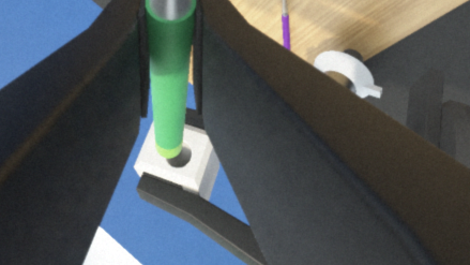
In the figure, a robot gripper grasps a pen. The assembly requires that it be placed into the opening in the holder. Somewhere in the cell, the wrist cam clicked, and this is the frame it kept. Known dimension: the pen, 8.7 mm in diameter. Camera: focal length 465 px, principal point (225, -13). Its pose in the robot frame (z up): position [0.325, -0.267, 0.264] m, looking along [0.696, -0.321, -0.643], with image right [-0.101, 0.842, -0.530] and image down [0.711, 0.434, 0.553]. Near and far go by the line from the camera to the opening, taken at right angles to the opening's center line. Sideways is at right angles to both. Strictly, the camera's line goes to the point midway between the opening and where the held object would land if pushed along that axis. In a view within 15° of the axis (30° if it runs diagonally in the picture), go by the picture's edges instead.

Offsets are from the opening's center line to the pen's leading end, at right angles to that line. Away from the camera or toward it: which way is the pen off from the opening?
toward
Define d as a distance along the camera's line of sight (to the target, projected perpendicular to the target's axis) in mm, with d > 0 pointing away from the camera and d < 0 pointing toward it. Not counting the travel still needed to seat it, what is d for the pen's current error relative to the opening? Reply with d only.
-2.0
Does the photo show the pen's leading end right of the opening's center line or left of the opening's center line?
left
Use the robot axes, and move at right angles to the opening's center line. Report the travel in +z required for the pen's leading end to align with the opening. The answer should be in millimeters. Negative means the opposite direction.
-2.8
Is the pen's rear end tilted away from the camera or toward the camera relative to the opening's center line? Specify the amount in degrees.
2.9° toward
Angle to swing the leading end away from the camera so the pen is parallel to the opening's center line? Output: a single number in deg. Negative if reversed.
-2.9
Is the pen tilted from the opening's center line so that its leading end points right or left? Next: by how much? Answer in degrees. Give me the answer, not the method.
6.0° left
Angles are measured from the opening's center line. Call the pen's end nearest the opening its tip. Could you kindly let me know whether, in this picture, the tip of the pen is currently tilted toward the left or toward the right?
The tip is tilted toward the left.
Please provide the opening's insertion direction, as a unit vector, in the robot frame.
[0.98, 0.00, -0.21]
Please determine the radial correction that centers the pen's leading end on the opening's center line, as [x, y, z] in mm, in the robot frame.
[-0.6, -0.5, -2.8]
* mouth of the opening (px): (178, 153)
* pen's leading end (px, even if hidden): (168, 145)
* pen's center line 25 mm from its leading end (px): (169, 118)
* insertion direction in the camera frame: [0.01, 0.58, 0.82]
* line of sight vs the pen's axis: 16.3°
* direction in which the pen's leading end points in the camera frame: [-0.10, 0.57, 0.81]
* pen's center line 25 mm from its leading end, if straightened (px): (158, 117)
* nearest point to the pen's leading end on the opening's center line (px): (173, 136)
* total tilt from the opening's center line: 6.7°
